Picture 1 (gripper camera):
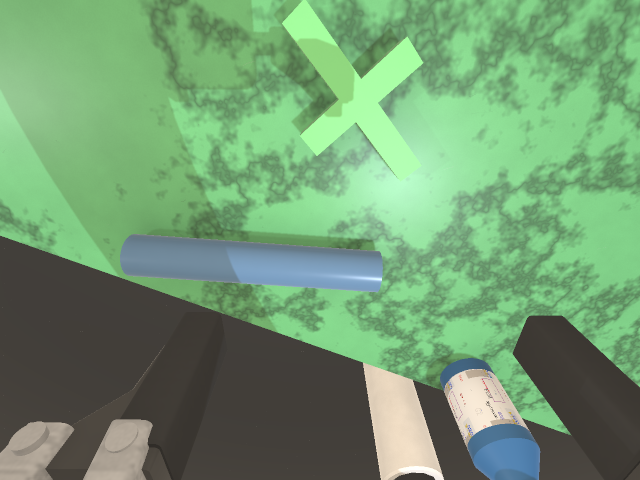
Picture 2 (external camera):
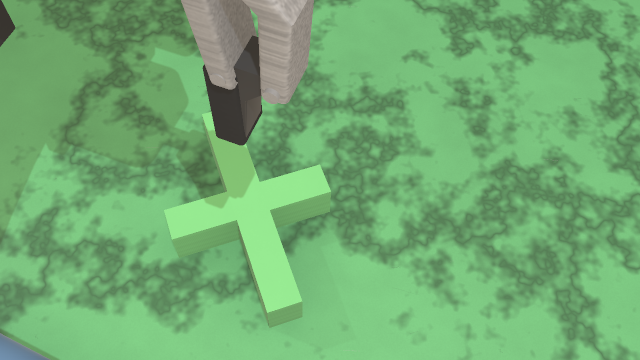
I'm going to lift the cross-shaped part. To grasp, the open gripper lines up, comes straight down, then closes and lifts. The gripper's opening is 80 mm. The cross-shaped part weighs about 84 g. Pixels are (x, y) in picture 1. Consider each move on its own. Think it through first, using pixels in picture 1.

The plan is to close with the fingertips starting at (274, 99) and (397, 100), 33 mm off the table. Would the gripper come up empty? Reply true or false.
Way in: clear.
Between the pads: nothing. They close 9 mm short of it.
Answer: true

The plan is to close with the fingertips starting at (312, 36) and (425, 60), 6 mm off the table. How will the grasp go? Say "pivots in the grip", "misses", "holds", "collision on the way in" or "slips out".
Way in: a finger hits the cross-shaped part at (297, 42).
Answer: collision on the way in
